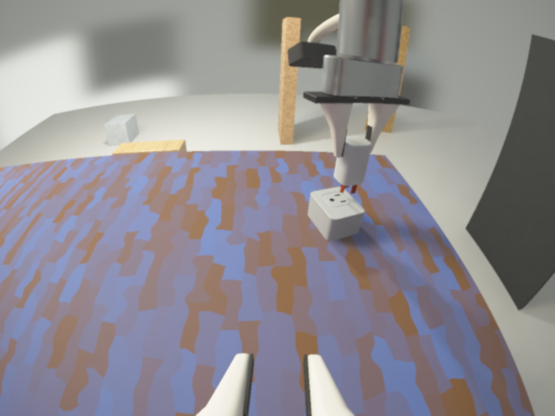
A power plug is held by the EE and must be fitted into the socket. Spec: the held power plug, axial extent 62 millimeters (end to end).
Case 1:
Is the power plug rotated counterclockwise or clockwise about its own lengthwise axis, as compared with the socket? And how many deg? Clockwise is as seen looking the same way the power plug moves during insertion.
Can't tell exactly from this view: somewhere between 24° clockwise and 5° counterclockwise. A closer look or another angle would help.
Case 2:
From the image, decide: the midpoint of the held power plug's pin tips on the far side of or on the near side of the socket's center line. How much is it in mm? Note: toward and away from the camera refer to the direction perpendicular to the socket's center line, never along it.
8.2 mm to the far side
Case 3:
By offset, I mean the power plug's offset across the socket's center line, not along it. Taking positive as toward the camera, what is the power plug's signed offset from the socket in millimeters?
-8.2 mm
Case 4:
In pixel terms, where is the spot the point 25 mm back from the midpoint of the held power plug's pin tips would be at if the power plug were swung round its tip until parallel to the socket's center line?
(350, 172)
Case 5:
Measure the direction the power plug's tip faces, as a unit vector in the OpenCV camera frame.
[-0.03, 0.80, 0.60]
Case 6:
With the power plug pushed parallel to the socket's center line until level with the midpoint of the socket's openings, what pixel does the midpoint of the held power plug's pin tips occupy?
(344, 196)
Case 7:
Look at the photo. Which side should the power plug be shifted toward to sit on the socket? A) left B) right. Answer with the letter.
A
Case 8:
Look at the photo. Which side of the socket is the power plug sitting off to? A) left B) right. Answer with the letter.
B
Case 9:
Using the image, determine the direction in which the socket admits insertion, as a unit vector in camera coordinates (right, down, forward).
[-0.03, 0.80, 0.60]
